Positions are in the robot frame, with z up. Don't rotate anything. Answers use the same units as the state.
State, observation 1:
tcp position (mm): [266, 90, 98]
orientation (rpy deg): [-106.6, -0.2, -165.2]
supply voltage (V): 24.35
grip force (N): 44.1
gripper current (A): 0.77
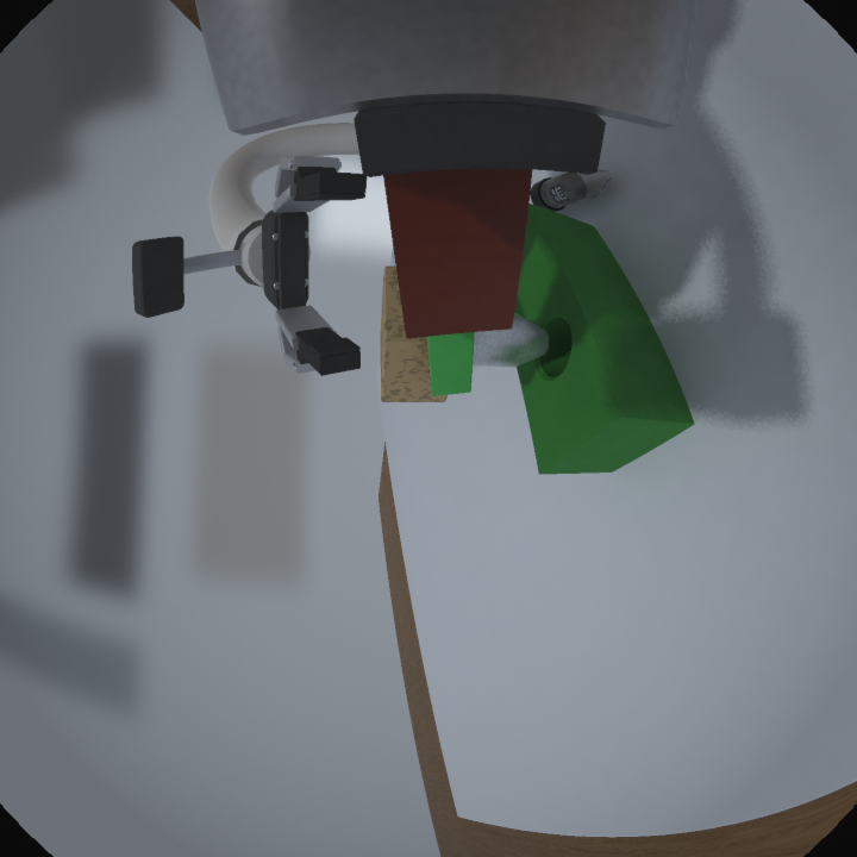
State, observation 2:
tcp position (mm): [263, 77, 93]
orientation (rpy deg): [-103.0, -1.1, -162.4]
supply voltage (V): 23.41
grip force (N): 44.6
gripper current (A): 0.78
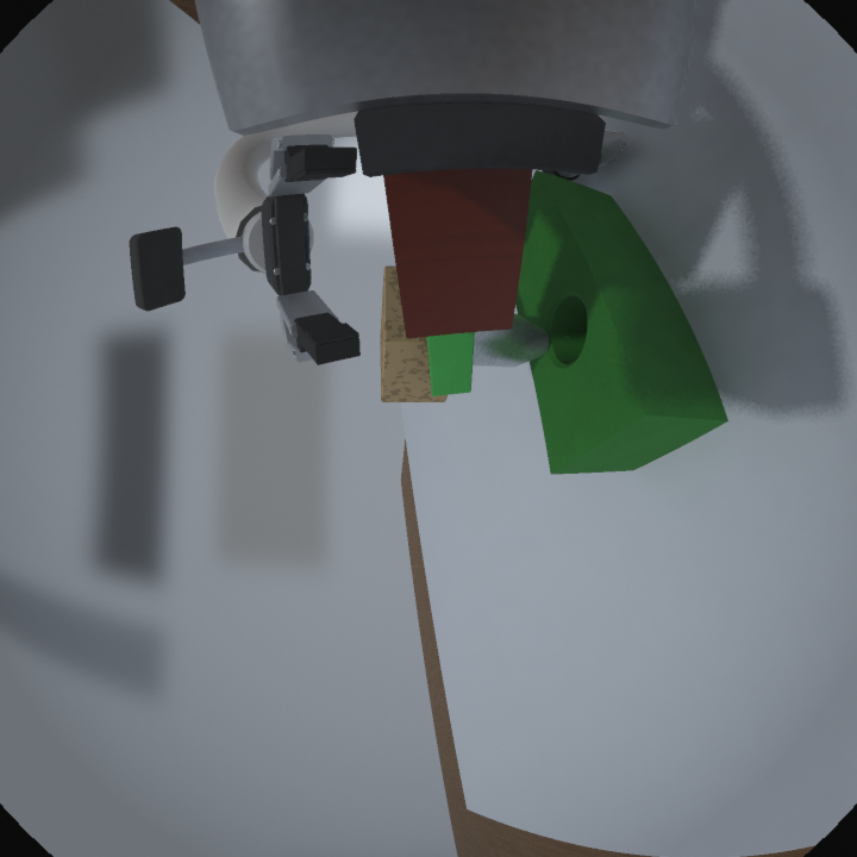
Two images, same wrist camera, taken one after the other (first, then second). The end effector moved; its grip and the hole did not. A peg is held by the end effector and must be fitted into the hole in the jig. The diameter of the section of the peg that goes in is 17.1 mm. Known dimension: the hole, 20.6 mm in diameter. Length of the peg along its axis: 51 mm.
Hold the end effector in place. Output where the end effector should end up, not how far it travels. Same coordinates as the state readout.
[263, 77, 93]

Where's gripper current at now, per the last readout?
0.78 A
